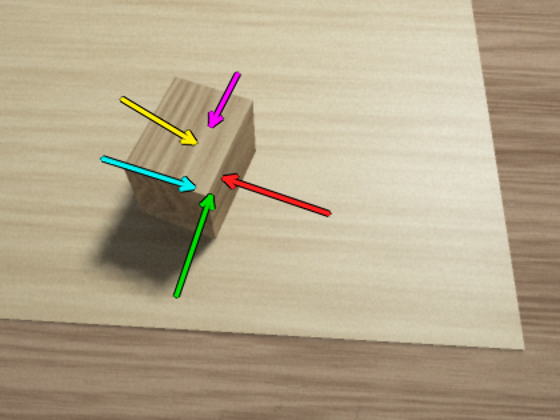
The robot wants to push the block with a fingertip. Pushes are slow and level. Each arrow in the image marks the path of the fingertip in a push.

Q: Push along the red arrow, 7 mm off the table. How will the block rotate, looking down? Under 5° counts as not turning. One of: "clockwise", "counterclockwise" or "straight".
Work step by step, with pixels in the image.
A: The push goes from (328, 213) to (224, 178).
In the image, it goes mostly left.
The center of mass is at (195, 158). Projected to the push's height, it's at (198, 169).
The push's line passes through the center of mass.
Pushing left, through the center of mass, slides it with almost no turn.
Answer: straight
